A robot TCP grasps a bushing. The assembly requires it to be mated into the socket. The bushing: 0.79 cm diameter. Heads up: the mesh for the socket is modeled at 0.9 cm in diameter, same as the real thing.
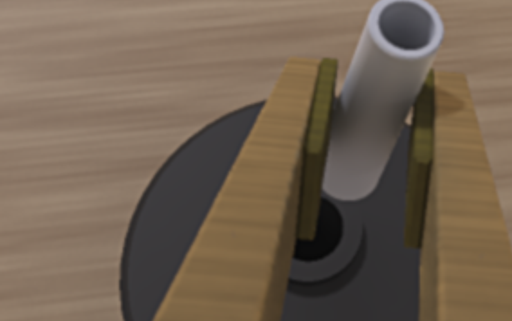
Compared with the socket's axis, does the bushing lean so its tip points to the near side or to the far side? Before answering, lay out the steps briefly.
Tip at (346, 169)
30 mm back along its center line: (403, 34)
If it were straight, that would be at (365, 53)
The difference has a component of 25.3 px to the far side
At about 8.78 px/mm, that's 25.3 / 8.78 = 2.9 mm
Its tail end leans asin(2.9 / 30) = 6° that way, so its tip points to the near side
=> near side
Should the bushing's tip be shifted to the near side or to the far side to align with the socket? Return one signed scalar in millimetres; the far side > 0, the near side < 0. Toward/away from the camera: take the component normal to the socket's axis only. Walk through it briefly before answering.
Tip at (346, 169), socket at (309, 227)
Gap along the axis ≈ 18.3 mm
Pushed straight in, it lands at (338, 224)
Its miss has a component of 6.4 px to the far side
Scale that way ≈ 7.54 px/mm
Offset = 6.4 / 7.54 = 0.8 mm
=> -0.8
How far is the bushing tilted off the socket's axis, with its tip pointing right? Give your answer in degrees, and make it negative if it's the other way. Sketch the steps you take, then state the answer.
Tip at (346, 169)
30 mm back along its center line: (403, 34)
If it were straight, that would be at (365, 53)
The difference has a component of 35.5 px right
At about 9.82 px/mm, that's 35.5 / 9.82 = 3.6 mm
Its tail end leans asin(3.6 / 30) = 7° that way, so its tip points left
=> -7
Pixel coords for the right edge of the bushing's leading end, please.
(379, 175)
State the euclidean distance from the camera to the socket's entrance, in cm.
17.7 cm
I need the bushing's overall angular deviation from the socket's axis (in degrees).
9
